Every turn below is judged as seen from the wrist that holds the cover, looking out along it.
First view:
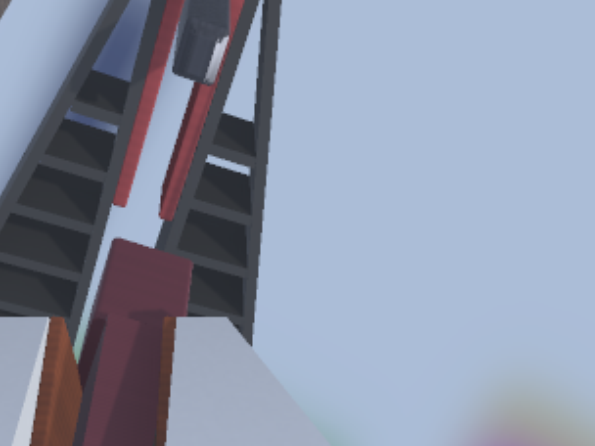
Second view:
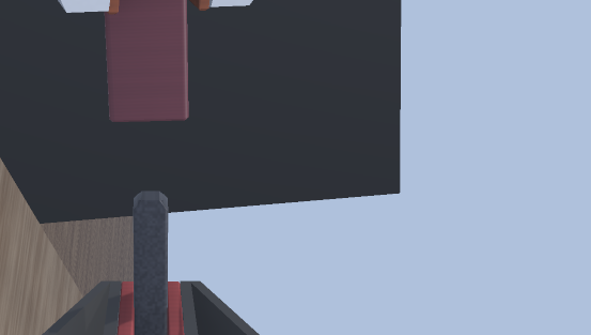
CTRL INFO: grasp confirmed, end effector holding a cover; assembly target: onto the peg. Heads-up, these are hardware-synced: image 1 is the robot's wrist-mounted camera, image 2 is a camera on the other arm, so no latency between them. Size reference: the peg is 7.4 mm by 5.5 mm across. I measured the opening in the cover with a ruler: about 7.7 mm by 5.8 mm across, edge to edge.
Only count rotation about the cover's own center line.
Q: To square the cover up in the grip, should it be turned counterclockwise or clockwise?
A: Counterclockwise

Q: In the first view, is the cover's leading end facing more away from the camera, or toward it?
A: Away
